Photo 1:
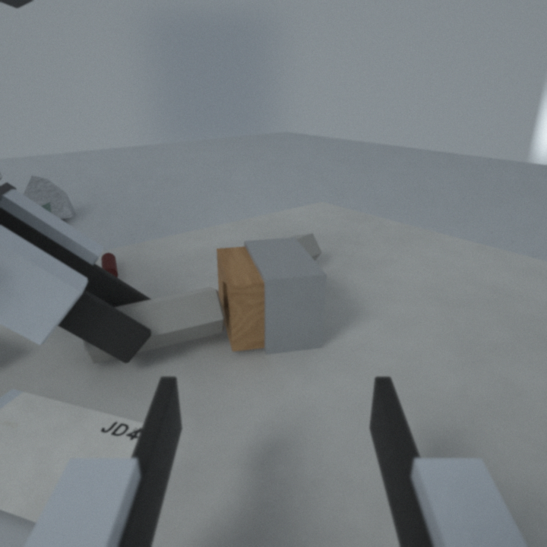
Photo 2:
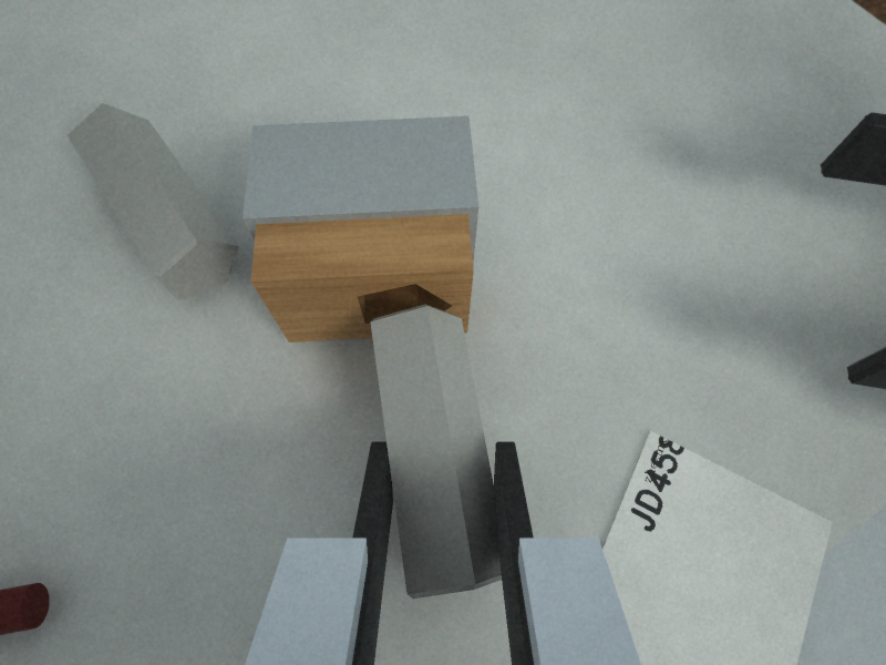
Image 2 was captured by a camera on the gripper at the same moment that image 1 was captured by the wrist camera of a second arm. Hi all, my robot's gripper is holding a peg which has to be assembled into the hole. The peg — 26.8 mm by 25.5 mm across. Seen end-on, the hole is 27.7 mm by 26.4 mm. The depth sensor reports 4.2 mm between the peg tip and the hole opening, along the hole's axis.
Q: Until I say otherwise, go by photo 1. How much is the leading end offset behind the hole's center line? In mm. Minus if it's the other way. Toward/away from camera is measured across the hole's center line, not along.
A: -2
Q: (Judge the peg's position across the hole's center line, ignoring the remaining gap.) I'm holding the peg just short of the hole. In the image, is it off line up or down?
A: down
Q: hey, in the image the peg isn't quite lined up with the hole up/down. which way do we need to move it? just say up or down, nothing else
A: up
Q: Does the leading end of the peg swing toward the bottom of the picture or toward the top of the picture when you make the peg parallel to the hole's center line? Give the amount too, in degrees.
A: Down, 7.3°
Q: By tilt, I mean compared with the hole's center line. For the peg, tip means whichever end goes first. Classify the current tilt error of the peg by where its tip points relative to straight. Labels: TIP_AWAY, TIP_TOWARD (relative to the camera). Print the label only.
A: TIP_AWAY
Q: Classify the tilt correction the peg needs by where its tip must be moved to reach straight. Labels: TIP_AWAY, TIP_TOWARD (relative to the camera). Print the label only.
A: TIP_TOWARD
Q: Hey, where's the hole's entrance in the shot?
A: (226, 303)
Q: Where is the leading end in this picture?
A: (219, 307)
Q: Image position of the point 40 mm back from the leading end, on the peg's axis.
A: (145, 324)
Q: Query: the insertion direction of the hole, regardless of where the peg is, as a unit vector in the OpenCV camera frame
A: [0.97, -0.09, 0.21]
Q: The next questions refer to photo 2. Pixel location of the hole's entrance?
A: (402, 308)
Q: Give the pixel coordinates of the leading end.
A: (412, 322)
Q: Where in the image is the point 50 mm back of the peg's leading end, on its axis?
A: (441, 501)
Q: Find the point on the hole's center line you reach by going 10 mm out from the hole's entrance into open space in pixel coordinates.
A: (403, 340)
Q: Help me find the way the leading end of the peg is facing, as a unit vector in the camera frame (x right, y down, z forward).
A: [-0.17, -0.93, 0.33]
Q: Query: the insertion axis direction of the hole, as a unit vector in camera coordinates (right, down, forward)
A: [-0.06, -0.91, 0.41]
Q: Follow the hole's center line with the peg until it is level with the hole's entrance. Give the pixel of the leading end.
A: (412, 309)
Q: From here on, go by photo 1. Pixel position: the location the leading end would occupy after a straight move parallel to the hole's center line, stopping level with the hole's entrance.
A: (226, 306)
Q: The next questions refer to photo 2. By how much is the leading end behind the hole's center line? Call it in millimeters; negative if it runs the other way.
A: 1
